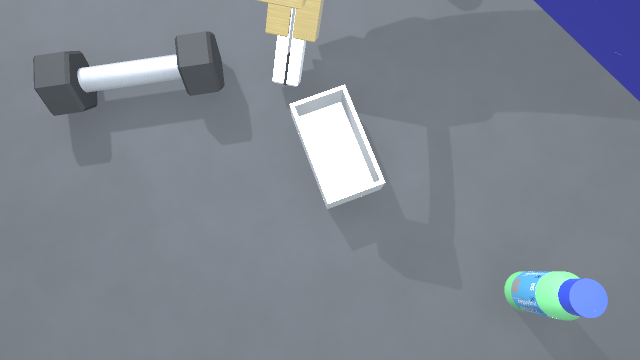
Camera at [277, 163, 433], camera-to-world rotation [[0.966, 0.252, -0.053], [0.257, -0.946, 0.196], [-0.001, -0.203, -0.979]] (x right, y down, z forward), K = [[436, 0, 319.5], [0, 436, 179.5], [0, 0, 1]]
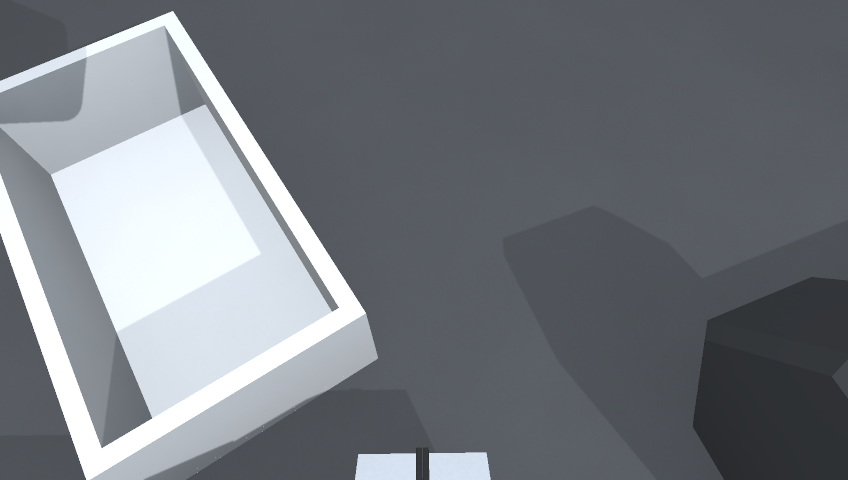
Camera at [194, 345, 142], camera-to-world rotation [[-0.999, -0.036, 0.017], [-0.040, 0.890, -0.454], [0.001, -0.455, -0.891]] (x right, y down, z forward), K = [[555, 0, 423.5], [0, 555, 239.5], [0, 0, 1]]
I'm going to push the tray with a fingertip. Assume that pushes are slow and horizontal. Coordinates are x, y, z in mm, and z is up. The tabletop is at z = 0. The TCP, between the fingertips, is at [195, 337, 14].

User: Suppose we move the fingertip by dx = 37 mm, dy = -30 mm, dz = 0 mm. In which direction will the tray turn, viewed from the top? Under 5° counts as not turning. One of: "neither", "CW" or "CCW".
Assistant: neither
